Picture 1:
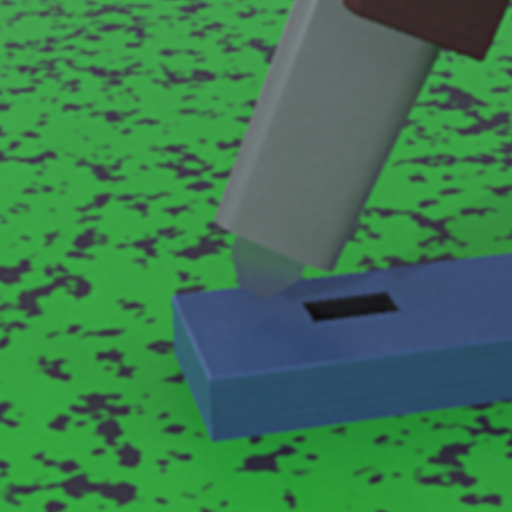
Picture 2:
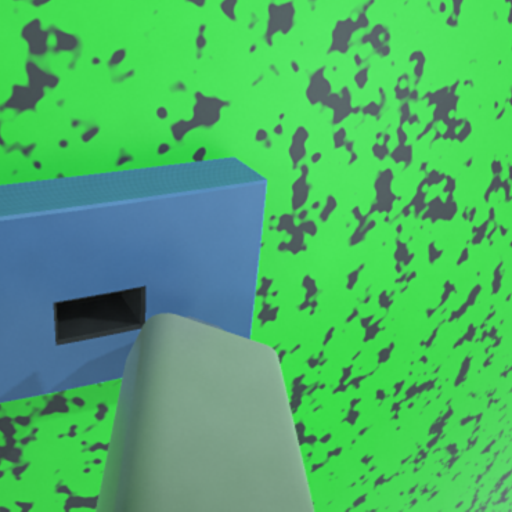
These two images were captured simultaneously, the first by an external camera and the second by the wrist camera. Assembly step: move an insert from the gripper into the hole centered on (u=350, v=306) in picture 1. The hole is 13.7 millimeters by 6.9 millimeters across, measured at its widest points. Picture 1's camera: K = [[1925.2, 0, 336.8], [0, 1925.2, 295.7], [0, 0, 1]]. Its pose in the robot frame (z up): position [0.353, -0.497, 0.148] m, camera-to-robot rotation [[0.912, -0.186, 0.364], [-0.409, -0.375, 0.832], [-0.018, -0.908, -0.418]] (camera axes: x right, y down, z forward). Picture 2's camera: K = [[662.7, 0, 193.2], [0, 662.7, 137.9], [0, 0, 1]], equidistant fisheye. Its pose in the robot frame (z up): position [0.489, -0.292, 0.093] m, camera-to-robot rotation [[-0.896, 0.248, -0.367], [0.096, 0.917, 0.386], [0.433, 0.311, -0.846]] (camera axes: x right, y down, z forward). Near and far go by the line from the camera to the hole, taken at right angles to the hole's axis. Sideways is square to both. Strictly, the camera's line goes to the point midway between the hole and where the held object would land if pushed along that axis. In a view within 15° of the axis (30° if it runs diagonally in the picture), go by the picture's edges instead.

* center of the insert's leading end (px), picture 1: (253, 291)
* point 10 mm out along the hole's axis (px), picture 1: (349, 252)
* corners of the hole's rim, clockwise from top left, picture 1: (306, 303), (384, 293), (395, 310), (316, 320)
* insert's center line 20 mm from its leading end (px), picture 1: (300, 182)
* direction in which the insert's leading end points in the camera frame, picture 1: [-0.39, 0.89, 0.25]
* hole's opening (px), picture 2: (101, 316)
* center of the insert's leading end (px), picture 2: (201, 326)
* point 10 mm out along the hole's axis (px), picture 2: (123, 352)
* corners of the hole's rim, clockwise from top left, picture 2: (57, 305), (142, 289), (142, 325), (59, 342)
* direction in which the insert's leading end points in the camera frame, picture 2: [0.00, -0.36, 0.93]
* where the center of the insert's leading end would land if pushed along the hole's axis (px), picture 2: (191, 315)
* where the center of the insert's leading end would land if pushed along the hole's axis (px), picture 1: (254, 309)
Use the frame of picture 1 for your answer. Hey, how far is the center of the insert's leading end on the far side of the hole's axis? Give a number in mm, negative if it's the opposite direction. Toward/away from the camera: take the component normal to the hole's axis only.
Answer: -0.1
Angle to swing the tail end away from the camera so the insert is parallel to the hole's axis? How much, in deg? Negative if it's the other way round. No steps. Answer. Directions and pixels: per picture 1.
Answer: -8.5
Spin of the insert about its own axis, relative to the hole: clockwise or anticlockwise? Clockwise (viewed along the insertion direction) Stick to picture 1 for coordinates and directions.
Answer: clockwise
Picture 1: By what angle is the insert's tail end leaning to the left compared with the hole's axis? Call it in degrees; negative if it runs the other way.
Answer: -24.3
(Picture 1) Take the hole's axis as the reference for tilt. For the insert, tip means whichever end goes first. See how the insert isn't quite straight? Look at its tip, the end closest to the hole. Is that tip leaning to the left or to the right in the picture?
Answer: Left
